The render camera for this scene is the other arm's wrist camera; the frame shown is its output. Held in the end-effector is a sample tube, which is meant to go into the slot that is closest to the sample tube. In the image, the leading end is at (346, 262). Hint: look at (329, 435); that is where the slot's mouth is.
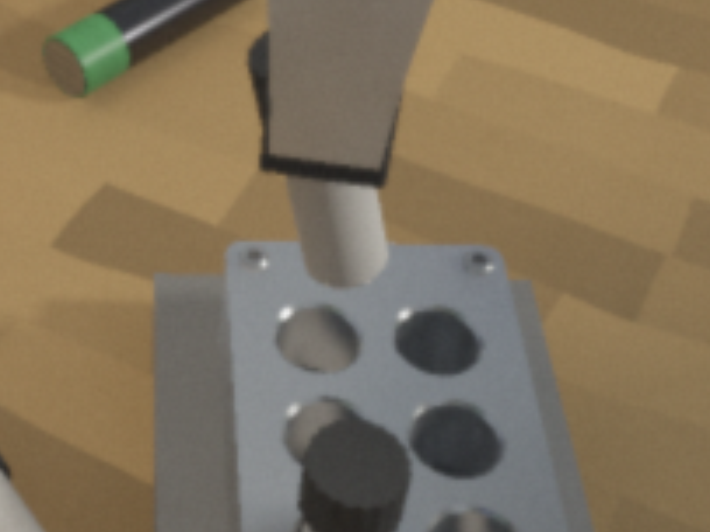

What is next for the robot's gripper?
Swing the sample tube's top 15.6° right and 3.7° to the near side, pivoting on its leading end. Move the sample tube 1.9 mm right and 3.0 mm to the near side. Then slide it straight in.
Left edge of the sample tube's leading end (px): (309, 263)
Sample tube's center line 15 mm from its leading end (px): (332, 193)
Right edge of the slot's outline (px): (373, 444)
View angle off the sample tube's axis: 48.8°
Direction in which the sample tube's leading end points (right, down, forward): [0.24, 0.81, 0.54]
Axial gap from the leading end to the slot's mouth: 42.8 mm
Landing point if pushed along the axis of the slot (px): (321, 420)
